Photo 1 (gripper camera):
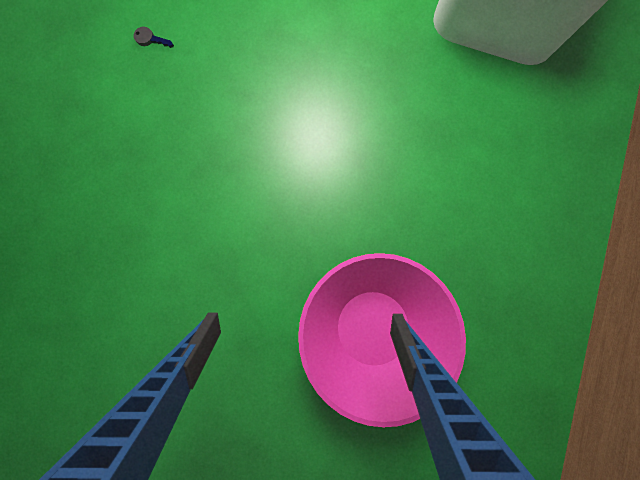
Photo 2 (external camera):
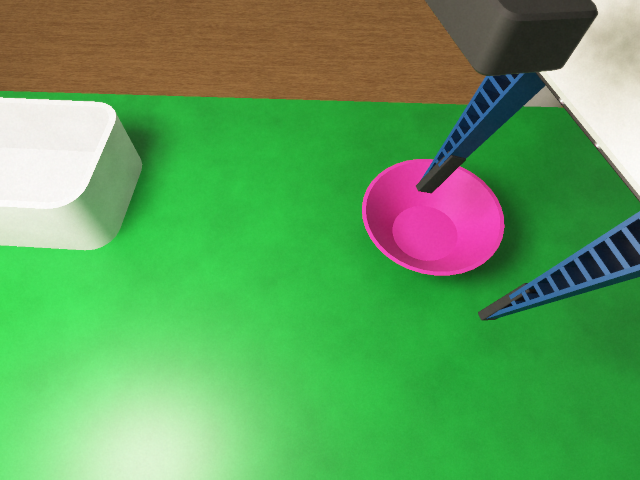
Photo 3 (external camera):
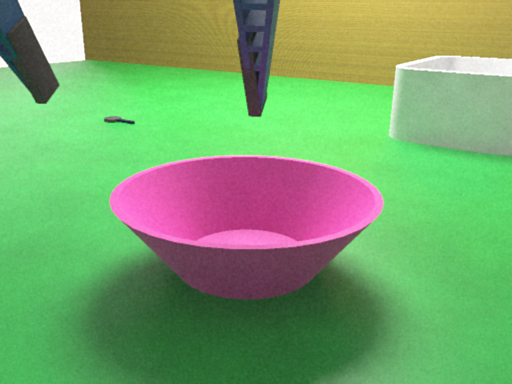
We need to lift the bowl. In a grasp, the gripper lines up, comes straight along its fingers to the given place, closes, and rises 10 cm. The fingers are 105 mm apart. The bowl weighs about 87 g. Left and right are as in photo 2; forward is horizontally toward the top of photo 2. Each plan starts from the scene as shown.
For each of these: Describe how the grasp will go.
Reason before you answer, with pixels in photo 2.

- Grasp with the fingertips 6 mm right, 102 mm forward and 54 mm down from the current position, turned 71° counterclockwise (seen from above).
Open fingertips: [373, 181] and [482, 186]
Their height above the table: 20 mm
Way in: clear.
The fingers overlap it by 23 mm from their tips.
They meet a corner or a slope.
That's too steep for friction to hold.
Answer: It slips out as the fingers close.

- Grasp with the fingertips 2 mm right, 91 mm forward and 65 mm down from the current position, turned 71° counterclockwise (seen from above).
Open fingertips: [369, 197] and [478, 201]
Their height above the table: 9 mm
Way in: clear.
The fingers overlap it by 36 mm from their tips.
They meet a corner or a slope.
That's too steep for friction to hold.
Answer: It slips out as the fingers close.
